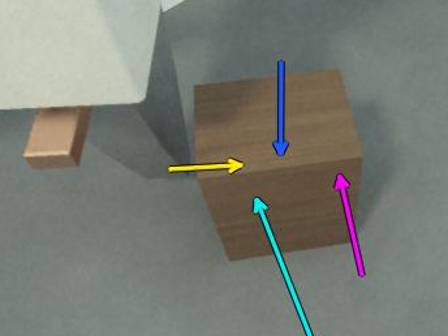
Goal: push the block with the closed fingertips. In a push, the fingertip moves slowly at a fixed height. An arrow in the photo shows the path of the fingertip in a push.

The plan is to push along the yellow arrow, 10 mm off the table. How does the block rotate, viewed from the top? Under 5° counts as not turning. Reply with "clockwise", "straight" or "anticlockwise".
clockwise
